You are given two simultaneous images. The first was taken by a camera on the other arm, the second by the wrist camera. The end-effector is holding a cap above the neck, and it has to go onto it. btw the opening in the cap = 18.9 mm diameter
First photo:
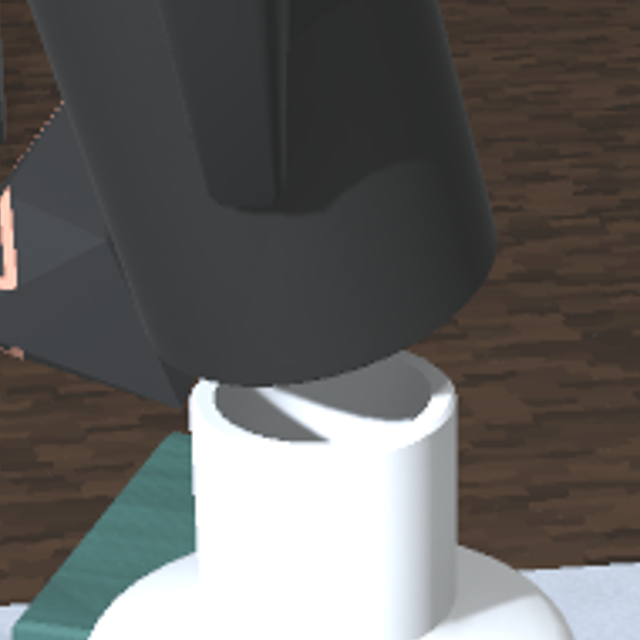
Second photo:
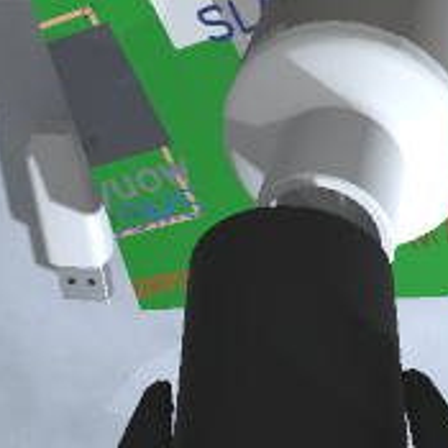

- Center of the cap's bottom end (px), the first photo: (320, 280)
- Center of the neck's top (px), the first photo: (322, 393)
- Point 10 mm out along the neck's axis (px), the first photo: (318, 247)
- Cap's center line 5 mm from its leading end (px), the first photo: (300, 213)
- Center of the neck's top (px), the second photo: (321, 236)
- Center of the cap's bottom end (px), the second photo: (290, 273)
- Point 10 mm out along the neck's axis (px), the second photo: (307, 294)
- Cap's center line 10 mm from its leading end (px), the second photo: (289, 352)
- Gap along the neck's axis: 6.6 mm
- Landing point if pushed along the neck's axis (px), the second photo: (299, 236)
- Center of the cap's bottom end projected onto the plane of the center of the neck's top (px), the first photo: (323, 375)

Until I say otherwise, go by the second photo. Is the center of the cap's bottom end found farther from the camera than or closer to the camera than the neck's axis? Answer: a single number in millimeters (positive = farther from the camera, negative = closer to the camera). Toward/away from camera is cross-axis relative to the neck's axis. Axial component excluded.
0.9

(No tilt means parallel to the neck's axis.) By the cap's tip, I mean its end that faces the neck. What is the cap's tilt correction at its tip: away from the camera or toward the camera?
The tip needs 9.8° away from the camera.

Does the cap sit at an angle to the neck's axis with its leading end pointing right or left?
Left

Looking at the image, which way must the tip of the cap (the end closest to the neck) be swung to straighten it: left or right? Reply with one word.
right

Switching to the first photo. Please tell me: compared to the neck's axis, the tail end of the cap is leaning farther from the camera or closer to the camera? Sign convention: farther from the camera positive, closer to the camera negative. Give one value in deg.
-7.6

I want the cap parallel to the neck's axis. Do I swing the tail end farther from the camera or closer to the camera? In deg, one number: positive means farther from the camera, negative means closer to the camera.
7.6

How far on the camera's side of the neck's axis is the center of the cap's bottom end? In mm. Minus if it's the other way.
-2.6

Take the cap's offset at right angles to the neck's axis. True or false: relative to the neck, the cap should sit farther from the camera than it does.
False
